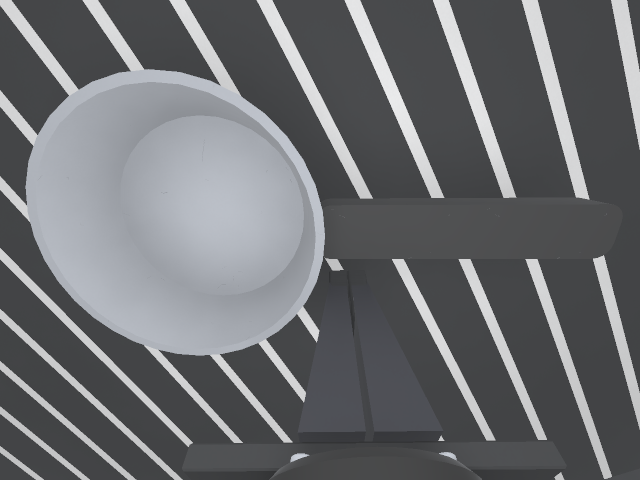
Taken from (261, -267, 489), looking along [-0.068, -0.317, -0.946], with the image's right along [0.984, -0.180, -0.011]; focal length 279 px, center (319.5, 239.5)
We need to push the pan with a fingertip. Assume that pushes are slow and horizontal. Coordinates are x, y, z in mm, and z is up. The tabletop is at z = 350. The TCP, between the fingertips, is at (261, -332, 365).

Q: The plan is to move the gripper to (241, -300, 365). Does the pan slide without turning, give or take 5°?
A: No.

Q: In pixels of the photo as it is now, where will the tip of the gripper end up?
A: (293, 226)

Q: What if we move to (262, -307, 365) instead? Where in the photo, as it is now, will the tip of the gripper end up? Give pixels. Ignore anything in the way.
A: (341, 234)

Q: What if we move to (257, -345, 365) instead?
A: (342, 305)
